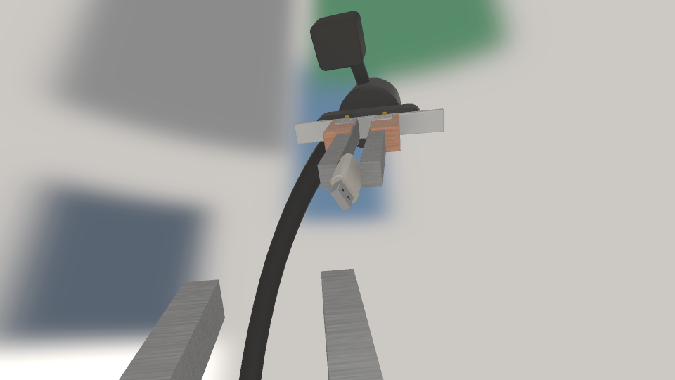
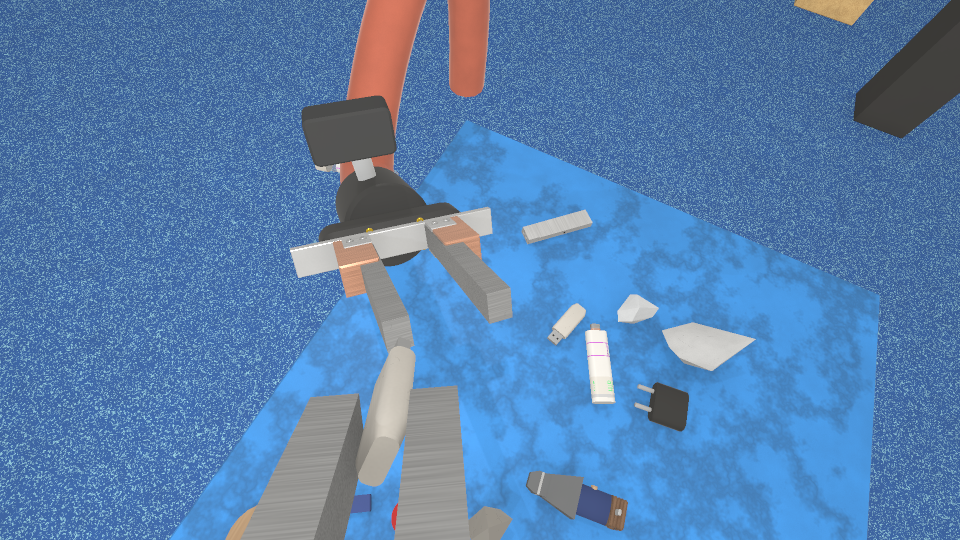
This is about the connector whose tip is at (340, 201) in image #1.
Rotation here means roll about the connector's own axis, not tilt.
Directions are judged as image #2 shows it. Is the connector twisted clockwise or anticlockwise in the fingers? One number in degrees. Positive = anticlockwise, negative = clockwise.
-27
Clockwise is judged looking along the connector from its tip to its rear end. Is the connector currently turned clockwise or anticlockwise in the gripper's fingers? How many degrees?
anticlockwise, 27 degrees
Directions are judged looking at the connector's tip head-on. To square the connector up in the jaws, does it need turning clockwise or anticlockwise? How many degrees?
clockwise, 27 degrees
